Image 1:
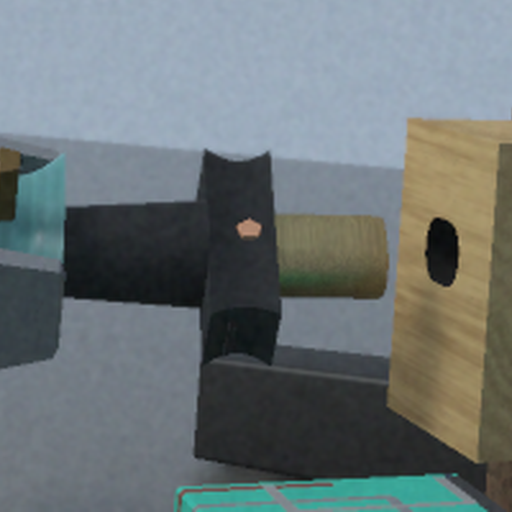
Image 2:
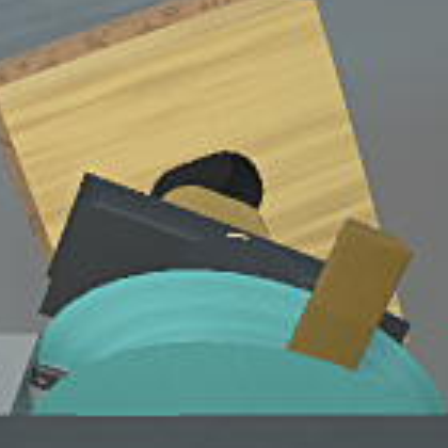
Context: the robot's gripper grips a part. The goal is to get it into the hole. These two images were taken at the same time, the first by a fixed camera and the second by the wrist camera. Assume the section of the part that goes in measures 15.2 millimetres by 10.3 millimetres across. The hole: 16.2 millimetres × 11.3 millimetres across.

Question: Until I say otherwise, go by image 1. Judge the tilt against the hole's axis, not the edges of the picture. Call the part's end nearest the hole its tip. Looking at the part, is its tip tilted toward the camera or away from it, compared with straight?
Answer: toward

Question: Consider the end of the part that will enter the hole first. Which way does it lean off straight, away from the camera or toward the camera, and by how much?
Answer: Toward the camera, 9°

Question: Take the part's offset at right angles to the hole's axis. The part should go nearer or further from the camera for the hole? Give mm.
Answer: Nearer, 2 mm.

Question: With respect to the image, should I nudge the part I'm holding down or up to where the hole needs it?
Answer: up

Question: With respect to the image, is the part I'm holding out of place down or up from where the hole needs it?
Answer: down

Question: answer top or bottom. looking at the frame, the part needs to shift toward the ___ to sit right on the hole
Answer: top
